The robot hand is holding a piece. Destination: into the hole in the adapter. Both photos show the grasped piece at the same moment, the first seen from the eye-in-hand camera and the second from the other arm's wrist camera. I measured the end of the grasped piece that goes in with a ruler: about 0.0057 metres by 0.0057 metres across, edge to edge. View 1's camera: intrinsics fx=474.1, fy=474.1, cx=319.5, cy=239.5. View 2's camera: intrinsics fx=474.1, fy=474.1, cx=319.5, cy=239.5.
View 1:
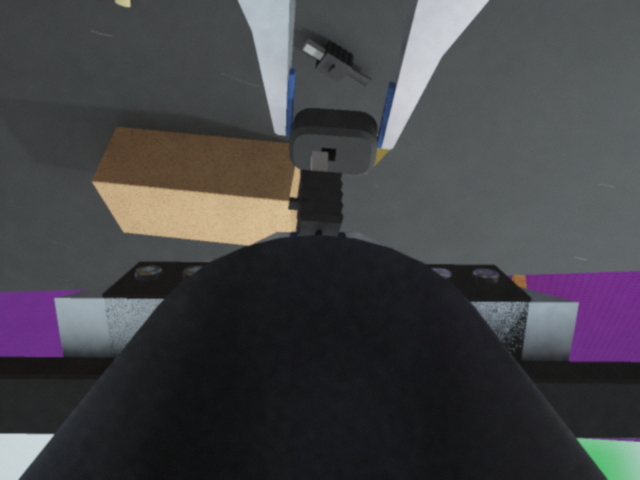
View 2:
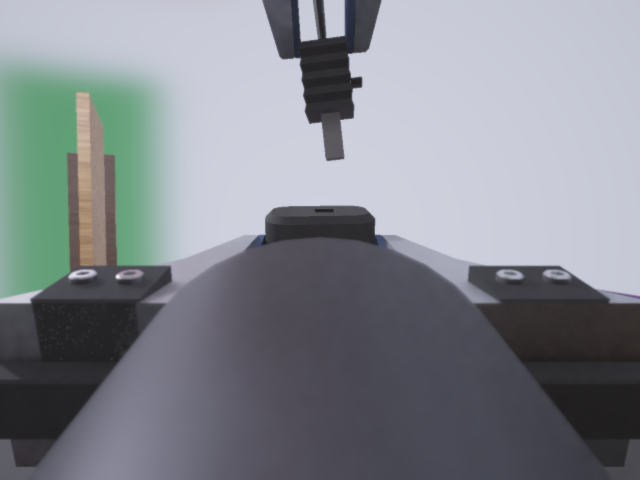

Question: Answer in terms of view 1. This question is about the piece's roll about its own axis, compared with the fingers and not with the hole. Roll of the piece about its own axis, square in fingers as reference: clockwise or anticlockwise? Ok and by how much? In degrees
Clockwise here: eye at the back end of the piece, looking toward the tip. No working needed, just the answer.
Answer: 7° clockwise

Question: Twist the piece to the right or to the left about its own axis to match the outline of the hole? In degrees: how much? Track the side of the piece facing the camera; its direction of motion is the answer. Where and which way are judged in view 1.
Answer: 7° left

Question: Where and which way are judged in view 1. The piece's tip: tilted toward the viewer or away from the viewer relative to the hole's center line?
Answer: toward

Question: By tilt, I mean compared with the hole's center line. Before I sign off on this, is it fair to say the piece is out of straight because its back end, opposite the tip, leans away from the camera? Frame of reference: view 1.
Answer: Yes

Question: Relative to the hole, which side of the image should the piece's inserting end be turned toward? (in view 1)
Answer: Right

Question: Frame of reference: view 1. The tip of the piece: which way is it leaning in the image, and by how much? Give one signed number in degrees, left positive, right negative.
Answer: 6°

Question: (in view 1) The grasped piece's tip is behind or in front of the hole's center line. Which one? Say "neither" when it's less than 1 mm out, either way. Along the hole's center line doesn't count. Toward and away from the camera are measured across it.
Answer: in front

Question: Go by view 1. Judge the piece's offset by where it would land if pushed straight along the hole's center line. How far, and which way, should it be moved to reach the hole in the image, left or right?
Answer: 3 mm right

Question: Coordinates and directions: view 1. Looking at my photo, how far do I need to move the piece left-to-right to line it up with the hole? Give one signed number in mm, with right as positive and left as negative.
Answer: +3 mm
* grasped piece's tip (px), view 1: (319, 156)
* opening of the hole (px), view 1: (328, 154)
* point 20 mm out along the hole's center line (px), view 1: (323, 185)
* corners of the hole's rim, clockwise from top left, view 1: (320, 147), (336, 148), (335, 161), (320, 160)
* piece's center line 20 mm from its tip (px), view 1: (318, 200)
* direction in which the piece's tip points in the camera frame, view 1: [0.01, -0.87, 0.50]
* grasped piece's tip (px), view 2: (335, 159)
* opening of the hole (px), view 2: (324, 210)
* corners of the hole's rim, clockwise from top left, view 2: (314, 209), (333, 208), (335, 212), (315, 212)
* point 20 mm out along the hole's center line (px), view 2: (324, 150)
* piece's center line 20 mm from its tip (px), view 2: (328, 93)
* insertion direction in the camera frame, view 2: [0.00, 0.97, 0.24]
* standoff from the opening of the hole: 18 mm
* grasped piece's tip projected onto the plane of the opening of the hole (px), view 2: (334, 217)
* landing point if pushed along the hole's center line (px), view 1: (323, 128)
